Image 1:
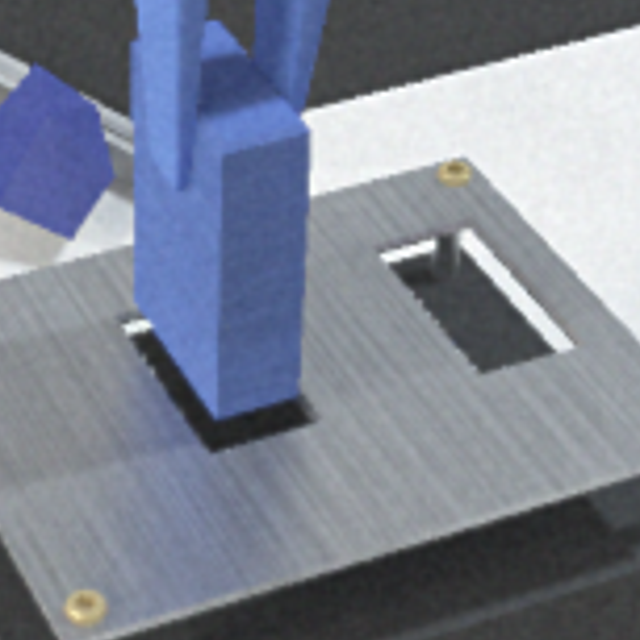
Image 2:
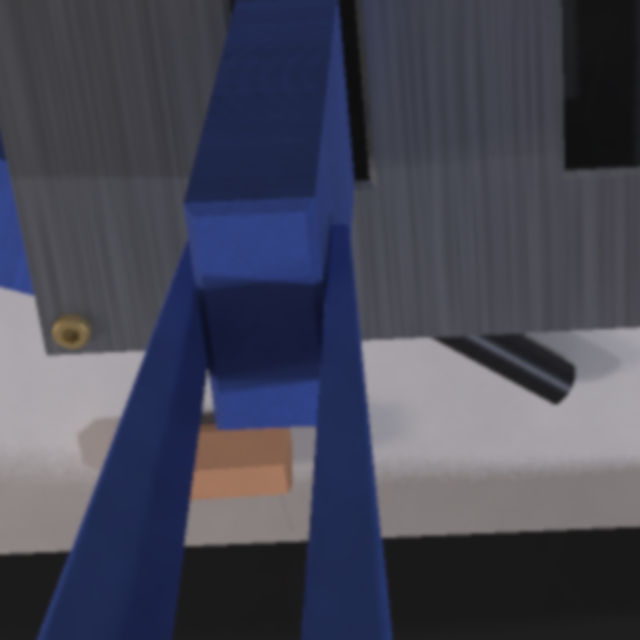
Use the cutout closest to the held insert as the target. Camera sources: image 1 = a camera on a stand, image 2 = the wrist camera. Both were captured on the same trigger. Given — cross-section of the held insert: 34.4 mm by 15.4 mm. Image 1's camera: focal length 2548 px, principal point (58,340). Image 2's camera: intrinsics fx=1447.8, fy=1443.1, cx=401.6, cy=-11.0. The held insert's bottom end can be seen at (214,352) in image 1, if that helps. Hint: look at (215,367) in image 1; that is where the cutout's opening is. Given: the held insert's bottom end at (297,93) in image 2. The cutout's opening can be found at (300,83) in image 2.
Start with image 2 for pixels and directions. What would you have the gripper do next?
It's lined up and straight, so slide it straight in.
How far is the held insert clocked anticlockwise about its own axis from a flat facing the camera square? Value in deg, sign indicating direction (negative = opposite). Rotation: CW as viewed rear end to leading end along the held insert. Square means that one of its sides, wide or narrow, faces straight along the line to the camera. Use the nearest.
13
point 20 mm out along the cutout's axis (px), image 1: (217,277)
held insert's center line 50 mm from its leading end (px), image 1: (219,116)
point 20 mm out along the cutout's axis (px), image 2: (291,148)
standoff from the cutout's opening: 3 mm
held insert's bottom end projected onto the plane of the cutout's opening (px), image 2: (299,83)
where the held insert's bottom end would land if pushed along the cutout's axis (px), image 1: (214,367)
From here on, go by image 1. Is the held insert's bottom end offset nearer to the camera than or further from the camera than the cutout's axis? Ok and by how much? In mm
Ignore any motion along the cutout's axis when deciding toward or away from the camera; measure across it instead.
0 mm
